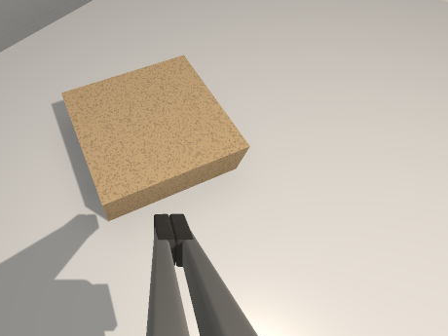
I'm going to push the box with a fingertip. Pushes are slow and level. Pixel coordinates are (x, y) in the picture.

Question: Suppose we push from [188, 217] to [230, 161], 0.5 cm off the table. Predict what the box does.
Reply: It slides, and turns counterclockwise by about 10° (seen from above).
